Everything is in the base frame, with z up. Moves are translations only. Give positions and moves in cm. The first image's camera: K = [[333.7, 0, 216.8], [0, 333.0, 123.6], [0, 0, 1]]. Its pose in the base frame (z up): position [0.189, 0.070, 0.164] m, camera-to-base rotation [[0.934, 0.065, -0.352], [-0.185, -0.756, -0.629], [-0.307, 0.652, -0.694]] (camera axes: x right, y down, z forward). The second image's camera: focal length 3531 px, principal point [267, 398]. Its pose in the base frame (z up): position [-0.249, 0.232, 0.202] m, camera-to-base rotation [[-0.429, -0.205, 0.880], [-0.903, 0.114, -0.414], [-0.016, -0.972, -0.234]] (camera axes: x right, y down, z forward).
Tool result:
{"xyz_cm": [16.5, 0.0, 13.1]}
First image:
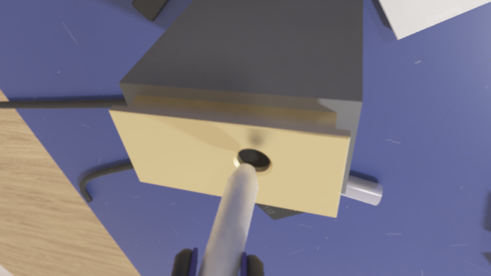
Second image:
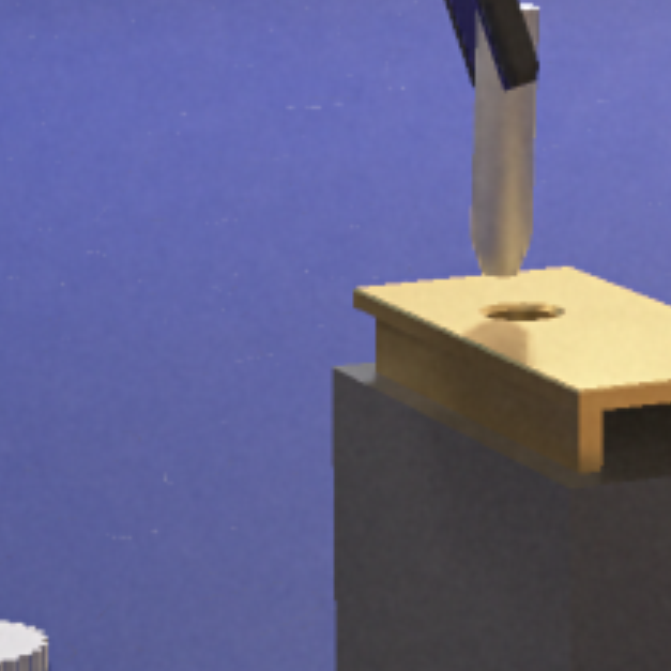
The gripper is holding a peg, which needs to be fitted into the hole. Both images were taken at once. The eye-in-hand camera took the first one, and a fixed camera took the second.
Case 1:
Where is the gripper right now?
[16.5, 0.0, 13.1]

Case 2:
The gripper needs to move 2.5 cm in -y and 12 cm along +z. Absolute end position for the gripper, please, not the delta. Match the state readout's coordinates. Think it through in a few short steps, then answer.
Now at [16.5, 0.0, 13.1]
Move by [0.0, -2.5, 12.0]
x: 16.5 + 0.0 = 16.5
y: 0.0 - 2.5 = -2.5
z: 13.1 + 12.0 = 25.1
=> [16.5, -2.5, 25.1]
